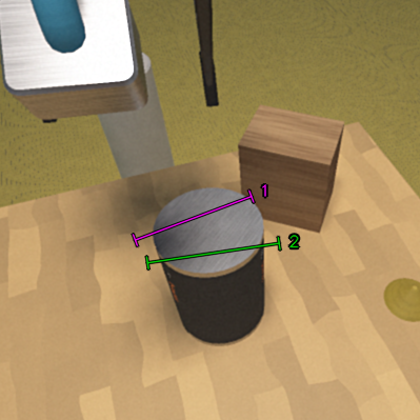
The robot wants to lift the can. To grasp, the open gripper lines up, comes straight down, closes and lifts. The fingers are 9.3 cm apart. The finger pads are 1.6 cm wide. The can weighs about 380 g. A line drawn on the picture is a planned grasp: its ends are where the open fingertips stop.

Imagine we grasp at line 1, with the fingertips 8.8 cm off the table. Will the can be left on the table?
Yes.
